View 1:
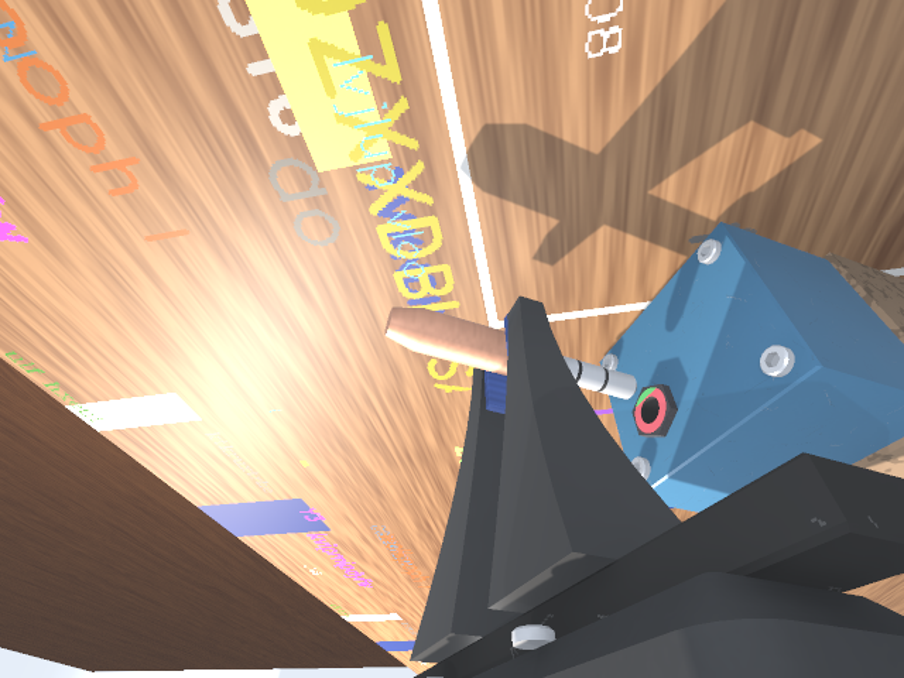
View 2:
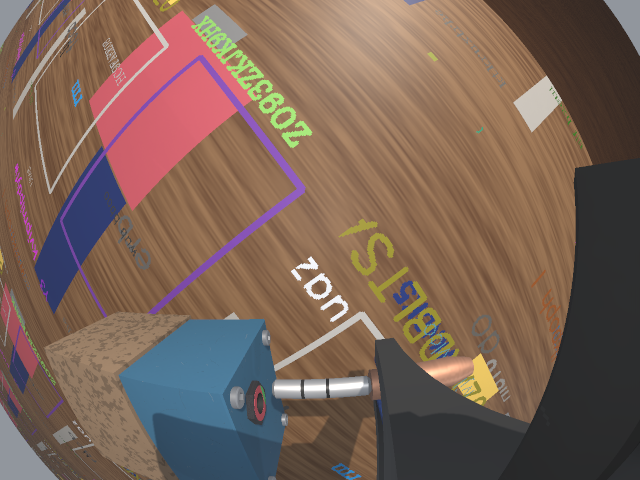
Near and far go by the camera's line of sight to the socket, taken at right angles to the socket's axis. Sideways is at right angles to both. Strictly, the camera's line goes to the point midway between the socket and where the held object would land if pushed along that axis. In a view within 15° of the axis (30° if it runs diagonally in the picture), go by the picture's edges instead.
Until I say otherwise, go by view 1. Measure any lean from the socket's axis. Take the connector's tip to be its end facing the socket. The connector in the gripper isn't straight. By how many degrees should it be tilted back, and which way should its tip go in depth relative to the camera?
2°, tip toward the camera
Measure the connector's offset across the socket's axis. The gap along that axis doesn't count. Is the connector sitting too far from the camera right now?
Yes
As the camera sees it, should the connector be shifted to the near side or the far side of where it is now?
the near side
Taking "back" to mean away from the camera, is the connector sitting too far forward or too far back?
too far back
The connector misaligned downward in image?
No
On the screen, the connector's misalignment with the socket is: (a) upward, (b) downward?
(a) upward
